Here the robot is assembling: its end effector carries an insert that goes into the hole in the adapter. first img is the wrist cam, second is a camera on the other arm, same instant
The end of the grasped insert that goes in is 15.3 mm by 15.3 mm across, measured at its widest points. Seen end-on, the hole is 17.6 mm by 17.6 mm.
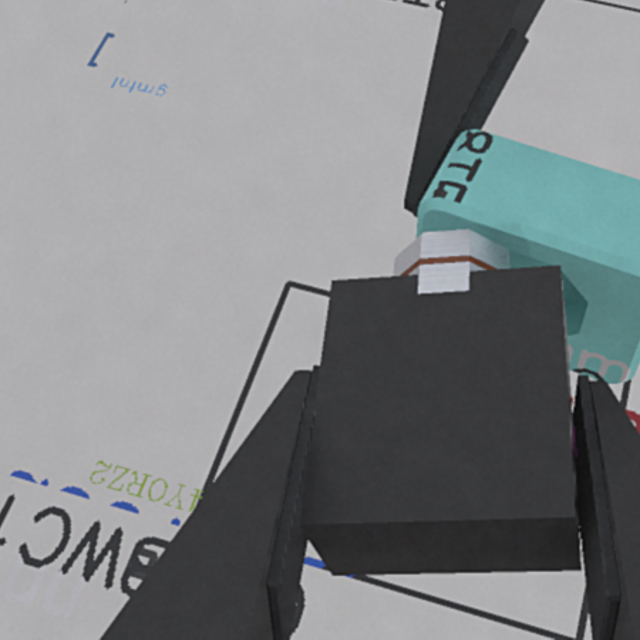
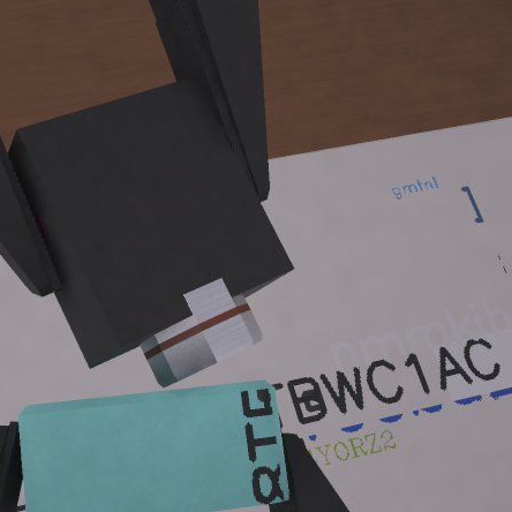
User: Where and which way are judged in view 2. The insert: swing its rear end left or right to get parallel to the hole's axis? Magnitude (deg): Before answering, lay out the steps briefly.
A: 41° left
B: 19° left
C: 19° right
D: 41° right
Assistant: Tip at (213, 364)
30 mm back along its center line: (122, 180)
If it were straight, that would be at (188, 162)
The difference has a component of 67.5 px left
At about 6.75 px/mm, that's 67.5 / 6.75 = 10.0 mm
Its rear end leans asin(10.0 / 30) = 19° that way, so its tip points right
Final answer: C

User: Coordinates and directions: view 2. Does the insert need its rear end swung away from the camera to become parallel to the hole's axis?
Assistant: yes

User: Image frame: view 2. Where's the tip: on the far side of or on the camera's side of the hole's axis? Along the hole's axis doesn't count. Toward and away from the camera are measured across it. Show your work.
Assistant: View 2: tip at (213, 364), hole at (141, 394)
View 1: tip at (454, 264), hole at (523, 297)
Let g be the gap along the axis, d the offset away from view 2's camera, and s the offset to the right in view 2
s ≈ 10.8 mm
In view 2 it looks 3.1 mm out along the axis: 1.0 g - 0.01 d = 3.1
In view 1 it looks -0.5 mm out along the axis: 0.79 g + 0.61 d - 0.05 s = -0.5
Solving: g = 3.1 mm, d = -3.9 mm
Final answer: camera's side
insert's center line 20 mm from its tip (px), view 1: (450, 394)
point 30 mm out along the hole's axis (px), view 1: (447, 479)
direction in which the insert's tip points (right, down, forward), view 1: [0.04, -0.76, 0.65]
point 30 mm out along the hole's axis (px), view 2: (120, 198)
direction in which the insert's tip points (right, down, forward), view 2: [0.43, 0.89, -0.12]
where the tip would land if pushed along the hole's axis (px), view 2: (215, 385)
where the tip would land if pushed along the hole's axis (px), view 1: (462, 248)

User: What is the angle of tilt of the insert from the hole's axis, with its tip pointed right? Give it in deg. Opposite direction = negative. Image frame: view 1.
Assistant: -20

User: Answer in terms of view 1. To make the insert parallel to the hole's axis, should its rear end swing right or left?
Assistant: left
